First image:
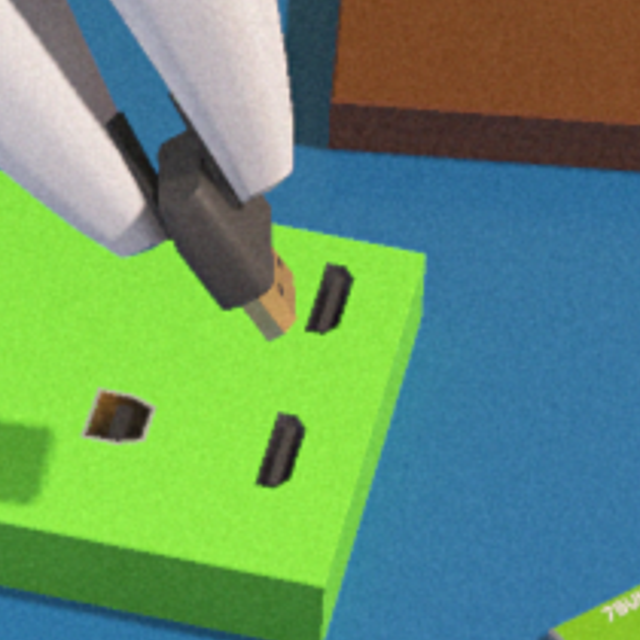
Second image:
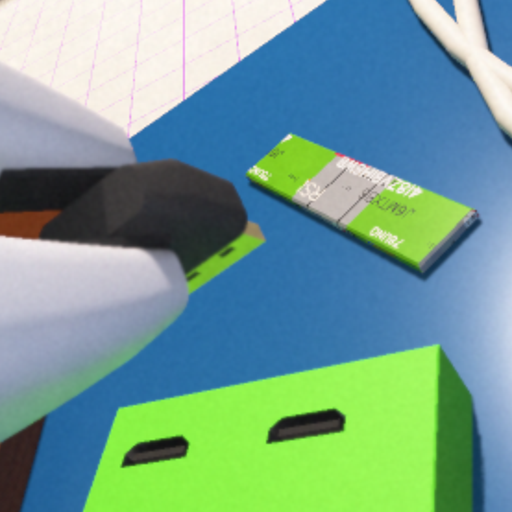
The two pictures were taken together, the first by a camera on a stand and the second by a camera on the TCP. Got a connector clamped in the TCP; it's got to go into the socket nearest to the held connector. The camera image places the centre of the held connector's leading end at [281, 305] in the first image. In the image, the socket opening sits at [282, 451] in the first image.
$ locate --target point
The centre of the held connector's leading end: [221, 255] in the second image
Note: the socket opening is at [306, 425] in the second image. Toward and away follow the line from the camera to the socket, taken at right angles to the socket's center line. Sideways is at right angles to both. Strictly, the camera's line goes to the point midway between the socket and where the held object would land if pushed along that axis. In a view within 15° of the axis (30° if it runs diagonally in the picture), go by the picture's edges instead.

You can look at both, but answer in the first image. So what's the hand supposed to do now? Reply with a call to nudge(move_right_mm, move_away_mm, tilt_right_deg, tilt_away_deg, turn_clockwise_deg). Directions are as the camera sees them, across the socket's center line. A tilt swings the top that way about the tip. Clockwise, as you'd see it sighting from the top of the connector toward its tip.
nudge(0.8, 7.1, 32, -9, 18)
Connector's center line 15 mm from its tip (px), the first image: [224, 228]
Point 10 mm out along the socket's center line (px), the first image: [284, 405]
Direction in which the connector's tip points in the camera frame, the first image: [0.47, 0.65, 0.60]
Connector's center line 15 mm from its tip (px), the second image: [153, 236]
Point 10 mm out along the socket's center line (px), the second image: [276, 389]
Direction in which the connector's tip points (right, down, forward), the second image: [0.51, 0.22, 0.83]
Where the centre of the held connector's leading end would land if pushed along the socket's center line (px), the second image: [345, 414]
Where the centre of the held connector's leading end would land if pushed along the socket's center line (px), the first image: [275, 489]
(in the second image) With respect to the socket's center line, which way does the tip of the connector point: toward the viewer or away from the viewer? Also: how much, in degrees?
Away, 27°
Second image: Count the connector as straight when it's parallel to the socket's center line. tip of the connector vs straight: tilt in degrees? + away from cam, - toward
+27°
